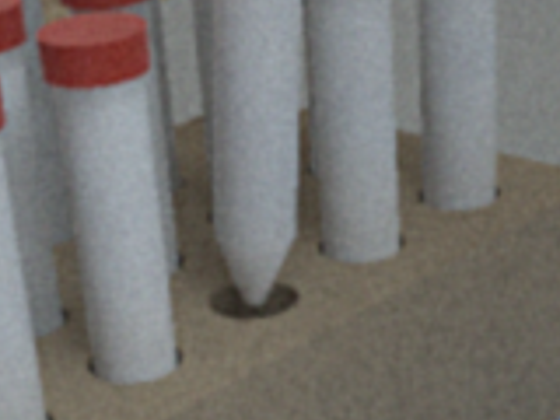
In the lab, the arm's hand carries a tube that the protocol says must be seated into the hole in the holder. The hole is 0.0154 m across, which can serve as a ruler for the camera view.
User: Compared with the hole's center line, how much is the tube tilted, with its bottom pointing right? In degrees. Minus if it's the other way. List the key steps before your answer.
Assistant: Bottom at (254, 300)
30 mm back along its center line: (255, 124)
If it were straight, that would be at (238, 123)
The difference has a component of 17.0 px right
At about 6.31 px/mm, that's 17.0 / 6.31 = 2.7 mm
Its top leans asin(2.7 / 30) = 5° that way, so its bottom points left
So: -5
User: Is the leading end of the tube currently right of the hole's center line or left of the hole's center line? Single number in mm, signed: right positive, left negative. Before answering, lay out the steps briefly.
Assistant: Bottom at (254, 300), hole at (253, 300)
Gap along the axis ≈ 0.3 mm
Pushed straight in, it lands at (254, 302)
Its miss has a component of 0.6 px right
Scale that way ≈ 5.93 px/mm
Offset = 0.6 / 5.93 = 0.1 mm
So: 0.1
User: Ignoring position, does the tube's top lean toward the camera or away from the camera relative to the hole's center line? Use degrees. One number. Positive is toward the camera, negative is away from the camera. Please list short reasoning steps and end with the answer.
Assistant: If it were straight, the tube would be seen about 66° from end-on
It's seen about 65° from end-on
Its top leans 66 - 65 = 1° toward the camera, so its bottom points away from the camera
So: 1
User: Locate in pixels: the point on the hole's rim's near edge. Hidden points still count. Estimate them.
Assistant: (255, 319)
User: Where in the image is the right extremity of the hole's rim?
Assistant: (299, 295)
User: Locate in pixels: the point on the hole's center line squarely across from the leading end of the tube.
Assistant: (253, 298)
